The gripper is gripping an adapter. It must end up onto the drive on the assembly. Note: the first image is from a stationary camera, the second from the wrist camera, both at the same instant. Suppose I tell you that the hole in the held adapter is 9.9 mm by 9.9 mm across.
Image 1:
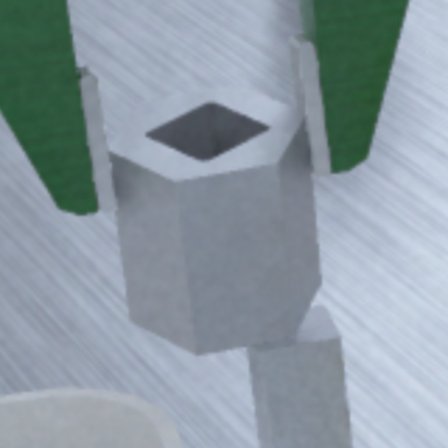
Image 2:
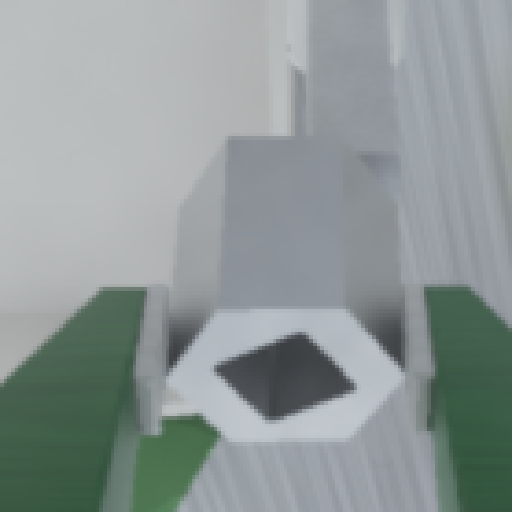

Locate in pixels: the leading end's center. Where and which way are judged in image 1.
[227, 304]
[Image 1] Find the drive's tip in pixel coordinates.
[291, 327]
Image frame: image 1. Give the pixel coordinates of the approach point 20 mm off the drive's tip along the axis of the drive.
[271, 162]
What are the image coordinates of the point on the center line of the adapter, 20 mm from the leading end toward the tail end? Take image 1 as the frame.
[209, 147]
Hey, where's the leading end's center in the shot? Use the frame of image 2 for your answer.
[288, 203]
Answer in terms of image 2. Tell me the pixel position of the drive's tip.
[353, 191]
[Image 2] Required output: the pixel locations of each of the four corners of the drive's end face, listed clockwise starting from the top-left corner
[306, 153], [401, 153], [398, 228], [306, 228]
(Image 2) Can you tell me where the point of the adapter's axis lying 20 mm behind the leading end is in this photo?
[285, 360]
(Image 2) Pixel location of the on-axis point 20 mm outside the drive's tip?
[358, 321]
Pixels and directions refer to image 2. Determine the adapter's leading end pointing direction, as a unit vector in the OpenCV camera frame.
[0.00, -0.72, 0.70]
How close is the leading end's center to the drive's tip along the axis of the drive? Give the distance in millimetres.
3.6 mm
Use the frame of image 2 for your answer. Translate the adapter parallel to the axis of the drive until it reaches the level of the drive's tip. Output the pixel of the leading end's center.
[288, 181]
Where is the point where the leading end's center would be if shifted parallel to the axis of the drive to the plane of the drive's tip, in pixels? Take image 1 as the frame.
[231, 334]
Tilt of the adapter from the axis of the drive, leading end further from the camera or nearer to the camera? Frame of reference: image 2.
Nearer
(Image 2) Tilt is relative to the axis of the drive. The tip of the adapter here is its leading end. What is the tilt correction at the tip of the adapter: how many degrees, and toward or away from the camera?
8° away from the camera
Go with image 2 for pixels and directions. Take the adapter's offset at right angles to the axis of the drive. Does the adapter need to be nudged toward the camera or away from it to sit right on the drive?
Away from it
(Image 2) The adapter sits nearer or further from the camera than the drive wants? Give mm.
Nearer, 1.4 mm.
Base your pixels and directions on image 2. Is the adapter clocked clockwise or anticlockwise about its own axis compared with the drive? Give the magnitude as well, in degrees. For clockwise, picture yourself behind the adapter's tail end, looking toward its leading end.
Anticlockwise, 32°
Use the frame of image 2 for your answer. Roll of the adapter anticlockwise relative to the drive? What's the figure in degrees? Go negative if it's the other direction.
32
